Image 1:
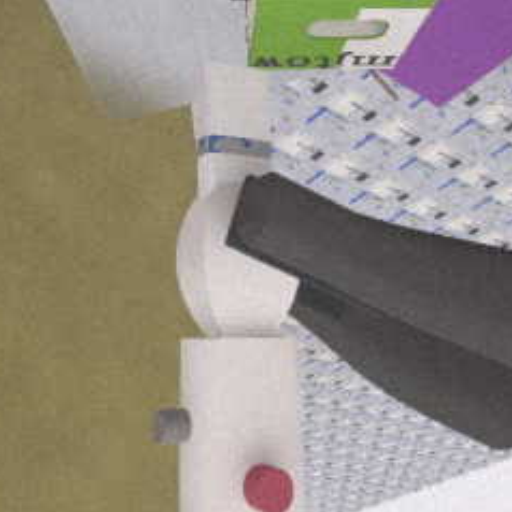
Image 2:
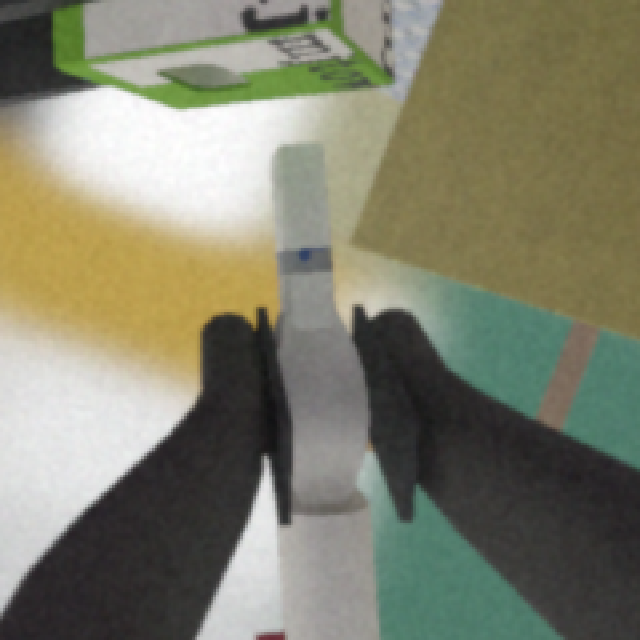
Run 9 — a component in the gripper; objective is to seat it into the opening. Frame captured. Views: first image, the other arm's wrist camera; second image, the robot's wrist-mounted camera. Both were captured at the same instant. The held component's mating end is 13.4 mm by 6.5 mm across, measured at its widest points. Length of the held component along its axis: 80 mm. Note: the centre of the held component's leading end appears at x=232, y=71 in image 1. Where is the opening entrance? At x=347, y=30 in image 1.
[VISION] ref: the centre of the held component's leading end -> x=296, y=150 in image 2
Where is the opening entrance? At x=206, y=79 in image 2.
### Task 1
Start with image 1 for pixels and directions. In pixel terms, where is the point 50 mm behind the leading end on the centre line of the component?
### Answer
x=240, y=353
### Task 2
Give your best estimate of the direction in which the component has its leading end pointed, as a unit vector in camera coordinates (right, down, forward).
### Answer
[-0.01, -0.95, 0.32]
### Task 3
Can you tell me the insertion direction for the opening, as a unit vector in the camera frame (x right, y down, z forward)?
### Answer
[-0.01, -0.94, 0.34]
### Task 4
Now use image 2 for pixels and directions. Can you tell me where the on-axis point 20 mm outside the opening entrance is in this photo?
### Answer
x=213, y=247
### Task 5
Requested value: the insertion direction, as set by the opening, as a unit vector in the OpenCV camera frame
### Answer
[-0.04, -1.00, 0.04]
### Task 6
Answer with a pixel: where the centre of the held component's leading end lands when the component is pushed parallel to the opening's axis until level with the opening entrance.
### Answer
x=293, y=104
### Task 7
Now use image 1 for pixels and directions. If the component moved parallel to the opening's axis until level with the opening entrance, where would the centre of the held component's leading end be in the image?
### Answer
x=232, y=40
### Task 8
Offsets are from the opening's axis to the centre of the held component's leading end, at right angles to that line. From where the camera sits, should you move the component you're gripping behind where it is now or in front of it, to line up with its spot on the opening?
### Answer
In front
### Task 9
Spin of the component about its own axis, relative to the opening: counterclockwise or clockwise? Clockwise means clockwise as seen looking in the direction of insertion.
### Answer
Clockwise
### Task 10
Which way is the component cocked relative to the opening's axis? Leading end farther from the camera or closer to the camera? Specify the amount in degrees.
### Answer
Closer, 1 deg
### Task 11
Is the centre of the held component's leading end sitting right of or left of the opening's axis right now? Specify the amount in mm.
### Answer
Left, 21.8 mm
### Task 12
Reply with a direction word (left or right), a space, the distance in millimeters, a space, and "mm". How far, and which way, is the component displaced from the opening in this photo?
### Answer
left 21.8 mm
